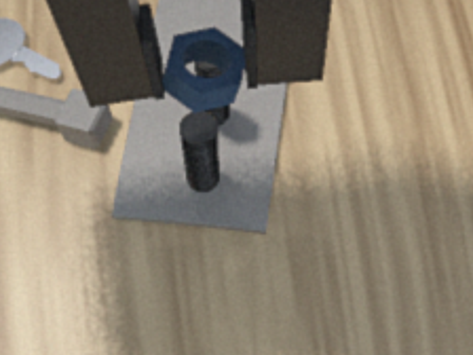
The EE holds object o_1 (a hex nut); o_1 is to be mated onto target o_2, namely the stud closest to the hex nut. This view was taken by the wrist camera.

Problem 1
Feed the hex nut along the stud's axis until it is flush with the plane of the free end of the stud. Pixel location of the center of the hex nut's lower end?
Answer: [204, 127]
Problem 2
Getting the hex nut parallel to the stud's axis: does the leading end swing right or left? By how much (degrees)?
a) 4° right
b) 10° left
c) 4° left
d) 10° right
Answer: d
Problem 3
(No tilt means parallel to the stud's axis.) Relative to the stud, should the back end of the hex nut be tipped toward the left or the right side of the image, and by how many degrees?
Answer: Toward the left side, 10 degrees
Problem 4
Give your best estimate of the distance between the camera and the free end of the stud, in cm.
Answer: 17.8 cm
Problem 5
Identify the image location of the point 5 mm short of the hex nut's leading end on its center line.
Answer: [204, 67]
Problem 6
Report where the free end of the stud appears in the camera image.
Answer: [198, 126]
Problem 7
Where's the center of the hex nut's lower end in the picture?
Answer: [201, 80]
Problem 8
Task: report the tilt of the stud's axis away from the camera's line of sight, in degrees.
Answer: 28
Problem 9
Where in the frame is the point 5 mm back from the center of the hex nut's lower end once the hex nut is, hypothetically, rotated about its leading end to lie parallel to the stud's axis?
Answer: [200, 68]
